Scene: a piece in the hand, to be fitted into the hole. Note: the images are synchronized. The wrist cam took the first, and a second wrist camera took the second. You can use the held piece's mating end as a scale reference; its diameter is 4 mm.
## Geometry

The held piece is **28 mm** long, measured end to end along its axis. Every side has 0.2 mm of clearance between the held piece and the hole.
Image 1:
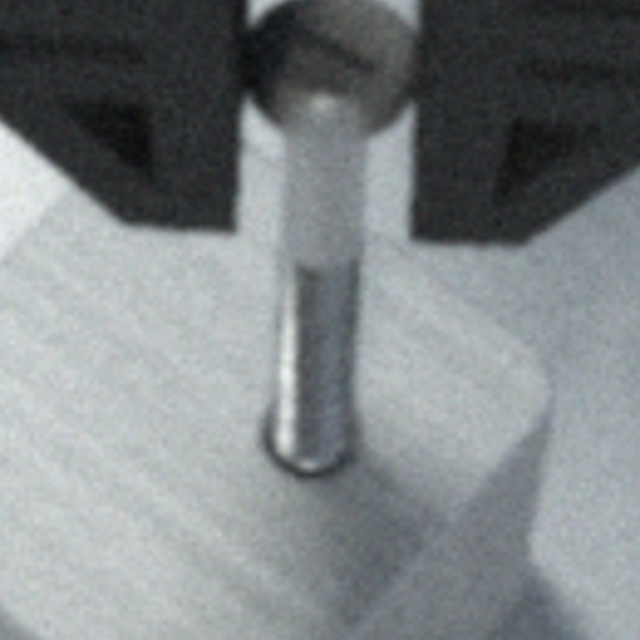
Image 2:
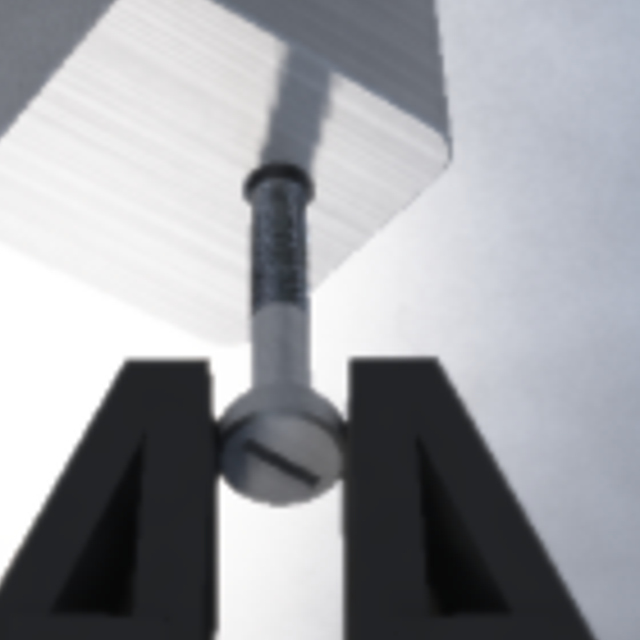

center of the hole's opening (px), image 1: (311, 432)
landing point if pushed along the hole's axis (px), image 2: (278, 195)
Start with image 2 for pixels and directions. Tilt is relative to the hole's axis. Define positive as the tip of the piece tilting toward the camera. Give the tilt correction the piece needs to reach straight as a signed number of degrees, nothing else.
12
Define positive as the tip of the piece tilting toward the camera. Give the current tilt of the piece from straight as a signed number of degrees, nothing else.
-12
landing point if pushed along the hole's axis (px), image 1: (310, 443)
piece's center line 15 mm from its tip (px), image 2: (279, 328)
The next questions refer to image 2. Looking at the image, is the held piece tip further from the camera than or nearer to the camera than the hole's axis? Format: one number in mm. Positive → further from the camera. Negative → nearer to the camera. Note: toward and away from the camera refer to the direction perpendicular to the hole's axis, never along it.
0.6
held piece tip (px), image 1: (311, 438)
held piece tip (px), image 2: (278, 200)
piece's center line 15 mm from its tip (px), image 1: (321, 235)
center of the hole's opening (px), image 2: (278, 189)
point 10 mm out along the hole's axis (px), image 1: (315, 336)
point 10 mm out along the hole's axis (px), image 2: (278, 294)
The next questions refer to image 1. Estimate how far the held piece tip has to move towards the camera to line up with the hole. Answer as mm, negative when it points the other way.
-0.6
